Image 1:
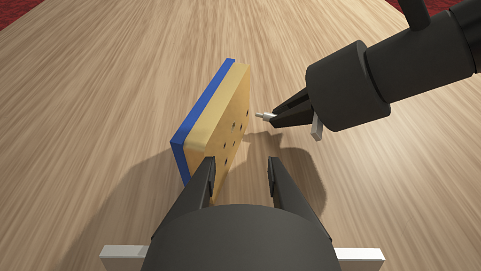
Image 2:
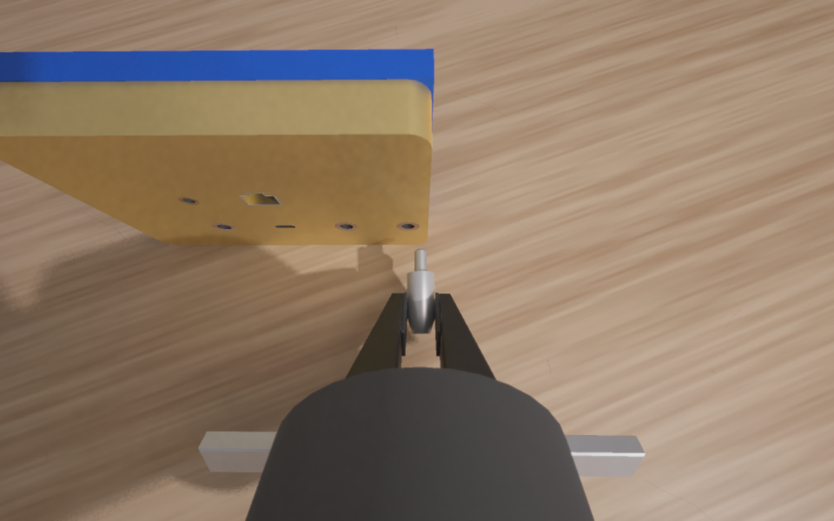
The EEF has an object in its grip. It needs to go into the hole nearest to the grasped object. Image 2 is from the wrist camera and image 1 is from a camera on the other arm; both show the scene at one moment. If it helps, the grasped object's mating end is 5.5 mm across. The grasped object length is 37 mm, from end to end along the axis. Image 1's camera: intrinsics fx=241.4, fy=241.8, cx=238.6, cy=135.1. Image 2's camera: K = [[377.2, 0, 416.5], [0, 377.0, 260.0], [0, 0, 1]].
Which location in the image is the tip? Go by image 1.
(255,114)

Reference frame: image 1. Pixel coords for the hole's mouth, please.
(247,113)

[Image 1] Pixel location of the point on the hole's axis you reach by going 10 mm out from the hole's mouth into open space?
(254,114)

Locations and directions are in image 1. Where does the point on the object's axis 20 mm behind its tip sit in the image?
(270,117)

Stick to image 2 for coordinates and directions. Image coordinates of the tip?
(420,249)

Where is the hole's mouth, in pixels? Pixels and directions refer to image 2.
(408,226)

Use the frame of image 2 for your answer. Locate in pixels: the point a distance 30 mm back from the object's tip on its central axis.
(421,317)

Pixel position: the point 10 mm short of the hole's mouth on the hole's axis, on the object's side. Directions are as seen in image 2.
(407,247)

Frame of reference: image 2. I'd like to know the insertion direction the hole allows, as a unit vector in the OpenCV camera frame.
[0.00, -0.96, 0.29]

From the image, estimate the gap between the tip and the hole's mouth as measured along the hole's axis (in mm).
10 mm

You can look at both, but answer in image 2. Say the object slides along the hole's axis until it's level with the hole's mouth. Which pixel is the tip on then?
(420,229)

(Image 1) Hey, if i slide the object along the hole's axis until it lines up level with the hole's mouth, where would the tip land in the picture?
(248,112)

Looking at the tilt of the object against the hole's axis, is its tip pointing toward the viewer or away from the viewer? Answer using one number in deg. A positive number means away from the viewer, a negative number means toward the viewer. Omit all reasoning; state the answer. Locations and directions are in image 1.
-2

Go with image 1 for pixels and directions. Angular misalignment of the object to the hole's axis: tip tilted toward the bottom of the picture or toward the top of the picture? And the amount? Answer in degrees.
Up, 2 deg

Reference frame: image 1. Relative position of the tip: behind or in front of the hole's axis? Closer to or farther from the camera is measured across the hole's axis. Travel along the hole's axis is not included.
Behind

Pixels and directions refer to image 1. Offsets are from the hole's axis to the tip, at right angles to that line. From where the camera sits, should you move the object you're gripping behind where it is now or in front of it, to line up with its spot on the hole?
In front

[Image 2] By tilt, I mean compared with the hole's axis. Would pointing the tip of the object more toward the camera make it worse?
Yes

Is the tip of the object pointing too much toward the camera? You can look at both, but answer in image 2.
Yes
